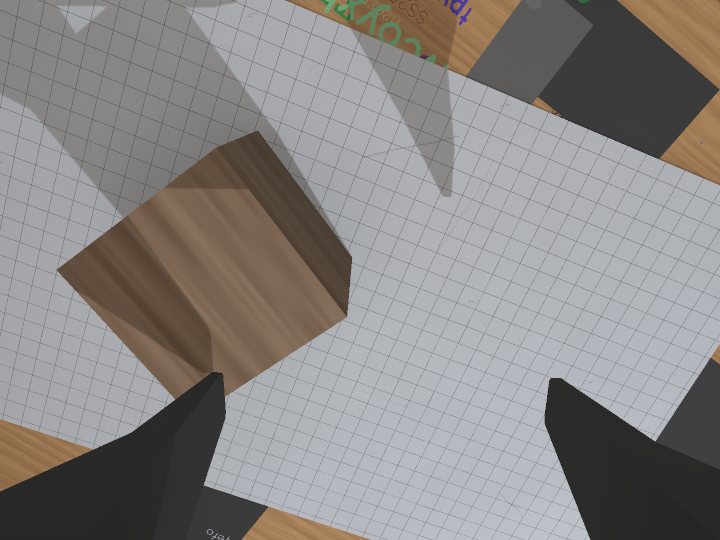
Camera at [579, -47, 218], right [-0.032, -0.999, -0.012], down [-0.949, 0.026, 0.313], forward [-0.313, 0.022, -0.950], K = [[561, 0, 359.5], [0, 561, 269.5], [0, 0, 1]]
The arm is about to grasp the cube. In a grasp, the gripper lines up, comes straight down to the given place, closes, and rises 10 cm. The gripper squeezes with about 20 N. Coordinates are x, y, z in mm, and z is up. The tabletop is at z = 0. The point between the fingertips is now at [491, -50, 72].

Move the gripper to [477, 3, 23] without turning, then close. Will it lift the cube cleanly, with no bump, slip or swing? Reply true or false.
false

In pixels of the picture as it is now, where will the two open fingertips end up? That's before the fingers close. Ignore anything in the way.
[123, 363] and [367, 367]

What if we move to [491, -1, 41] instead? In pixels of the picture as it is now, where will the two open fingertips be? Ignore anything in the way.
[108, 349] and [378, 353]
